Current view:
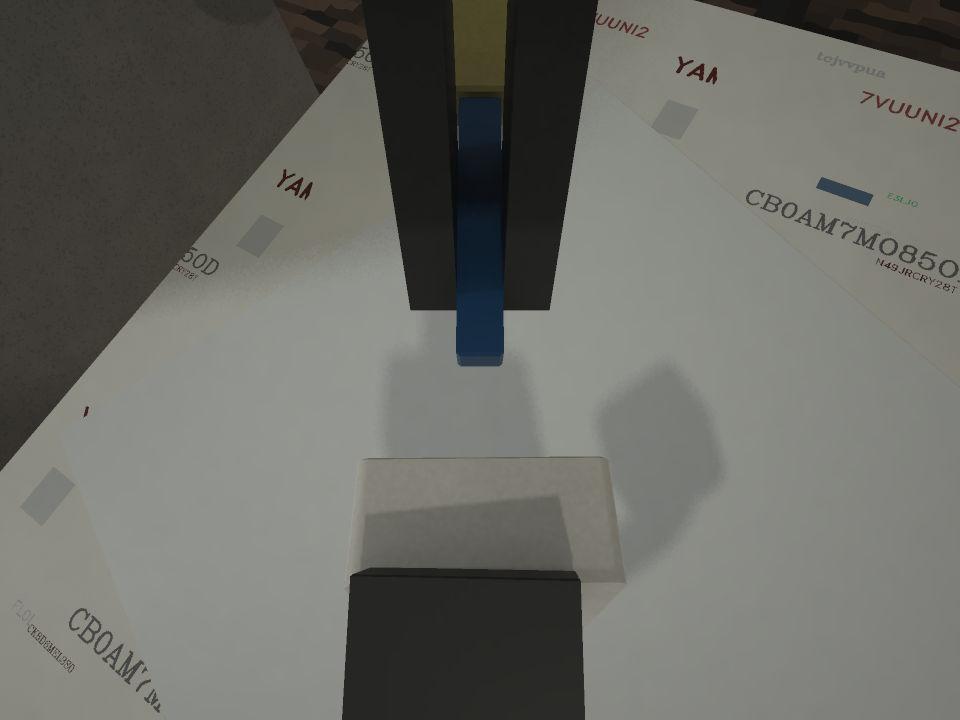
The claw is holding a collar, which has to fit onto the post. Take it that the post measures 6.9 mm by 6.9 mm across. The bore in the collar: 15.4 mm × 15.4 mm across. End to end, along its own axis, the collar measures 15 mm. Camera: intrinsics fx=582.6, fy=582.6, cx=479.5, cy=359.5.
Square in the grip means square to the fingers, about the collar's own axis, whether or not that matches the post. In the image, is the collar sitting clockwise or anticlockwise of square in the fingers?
clockwise
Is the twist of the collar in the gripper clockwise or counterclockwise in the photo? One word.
clockwise
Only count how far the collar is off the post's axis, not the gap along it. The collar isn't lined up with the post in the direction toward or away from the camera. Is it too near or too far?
Too far
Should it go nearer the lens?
Yes
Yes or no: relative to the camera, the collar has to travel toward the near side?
Yes
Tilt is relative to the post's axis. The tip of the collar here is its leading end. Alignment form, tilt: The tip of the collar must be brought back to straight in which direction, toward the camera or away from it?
The tip must be brought back 18° toward the camera.
